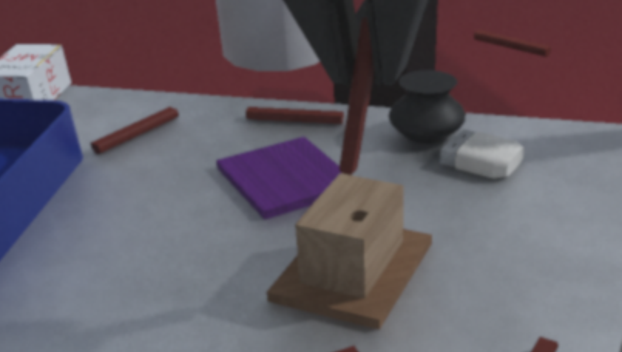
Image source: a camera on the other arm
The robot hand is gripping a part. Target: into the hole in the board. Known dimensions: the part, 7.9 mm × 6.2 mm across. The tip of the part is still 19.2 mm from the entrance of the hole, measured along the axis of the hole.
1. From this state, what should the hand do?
Swing the part's tail end 10.0° left, pivoting on its leading end. Twist it 3.1° clockwise, as seen from its tail end. Move the part 3 mm right and 1 mm towards the camera. Then guide it straight in.

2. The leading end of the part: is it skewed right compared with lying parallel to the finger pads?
No

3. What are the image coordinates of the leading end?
(349, 170)

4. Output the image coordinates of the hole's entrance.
(359, 215)

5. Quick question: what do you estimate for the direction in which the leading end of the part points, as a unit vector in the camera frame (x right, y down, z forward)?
[-0.16, 0.79, 0.59]

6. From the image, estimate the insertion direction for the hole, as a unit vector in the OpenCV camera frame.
[0.01, 0.79, 0.62]

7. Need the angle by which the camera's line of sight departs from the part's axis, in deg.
62.8

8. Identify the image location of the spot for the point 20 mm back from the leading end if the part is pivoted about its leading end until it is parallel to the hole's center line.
(347, 120)

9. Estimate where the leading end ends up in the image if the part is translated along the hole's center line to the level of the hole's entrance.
(350, 214)
